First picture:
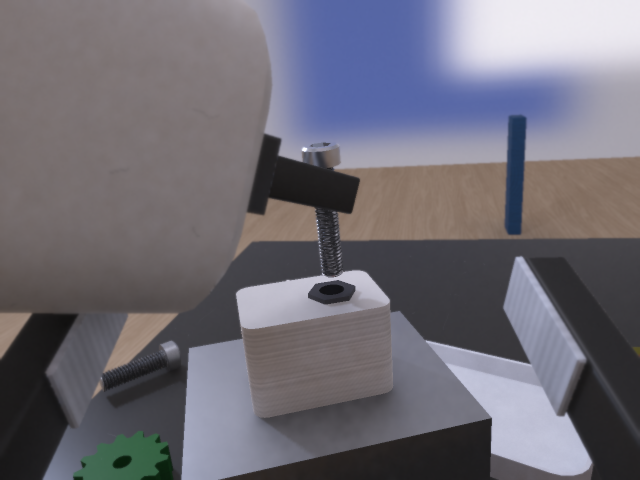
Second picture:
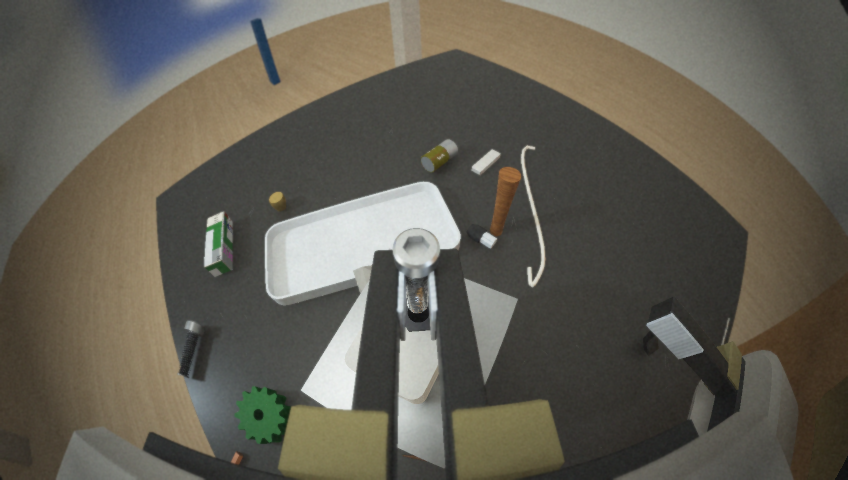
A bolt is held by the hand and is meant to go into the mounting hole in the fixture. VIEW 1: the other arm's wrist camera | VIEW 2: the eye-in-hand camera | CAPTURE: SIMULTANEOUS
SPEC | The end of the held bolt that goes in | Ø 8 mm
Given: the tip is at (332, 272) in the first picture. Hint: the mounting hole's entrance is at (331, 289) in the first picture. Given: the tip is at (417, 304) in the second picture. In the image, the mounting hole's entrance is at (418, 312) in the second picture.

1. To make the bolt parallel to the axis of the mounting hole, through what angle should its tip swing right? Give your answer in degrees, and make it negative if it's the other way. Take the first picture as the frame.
-1
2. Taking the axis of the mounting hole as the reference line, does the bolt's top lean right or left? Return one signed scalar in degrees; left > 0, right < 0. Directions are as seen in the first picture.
1
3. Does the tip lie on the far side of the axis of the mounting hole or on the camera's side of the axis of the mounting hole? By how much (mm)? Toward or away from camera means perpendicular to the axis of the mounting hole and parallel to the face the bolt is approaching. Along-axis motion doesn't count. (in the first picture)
1 mm to the far side
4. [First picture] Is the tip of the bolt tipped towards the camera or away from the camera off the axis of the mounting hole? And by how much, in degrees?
4° away
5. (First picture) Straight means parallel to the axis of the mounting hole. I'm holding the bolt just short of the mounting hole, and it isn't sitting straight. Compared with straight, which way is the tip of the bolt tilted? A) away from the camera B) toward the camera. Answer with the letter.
A
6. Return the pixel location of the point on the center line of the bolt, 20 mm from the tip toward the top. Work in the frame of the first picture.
(327, 220)
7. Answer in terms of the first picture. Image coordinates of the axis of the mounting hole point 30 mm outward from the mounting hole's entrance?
(325, 209)
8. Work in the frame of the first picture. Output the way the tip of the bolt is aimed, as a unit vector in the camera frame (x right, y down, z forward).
[0.10, 0.92, 0.38]
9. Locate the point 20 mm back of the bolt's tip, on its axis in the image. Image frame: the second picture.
(417, 285)
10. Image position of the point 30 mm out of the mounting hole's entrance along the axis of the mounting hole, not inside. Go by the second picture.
(414, 279)
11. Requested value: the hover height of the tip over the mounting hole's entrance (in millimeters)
6
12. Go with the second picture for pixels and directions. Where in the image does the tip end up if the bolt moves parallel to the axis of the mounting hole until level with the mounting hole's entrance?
(418, 309)
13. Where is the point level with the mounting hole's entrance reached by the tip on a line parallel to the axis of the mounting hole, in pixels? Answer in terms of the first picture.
(333, 288)
